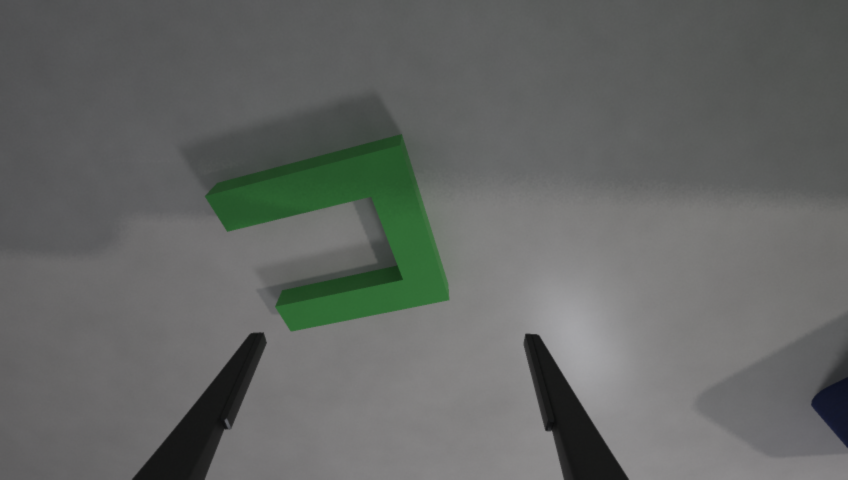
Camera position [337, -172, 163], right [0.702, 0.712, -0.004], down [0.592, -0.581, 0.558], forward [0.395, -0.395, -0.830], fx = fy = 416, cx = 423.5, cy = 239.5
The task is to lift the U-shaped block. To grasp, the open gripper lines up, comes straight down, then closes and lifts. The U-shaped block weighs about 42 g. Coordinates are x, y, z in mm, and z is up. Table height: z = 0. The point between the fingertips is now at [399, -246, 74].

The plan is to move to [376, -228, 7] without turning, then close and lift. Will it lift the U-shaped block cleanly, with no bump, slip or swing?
No.

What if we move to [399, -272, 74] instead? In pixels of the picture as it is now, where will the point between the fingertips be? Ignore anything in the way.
[341, 375]

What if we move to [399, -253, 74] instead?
[379, 348]
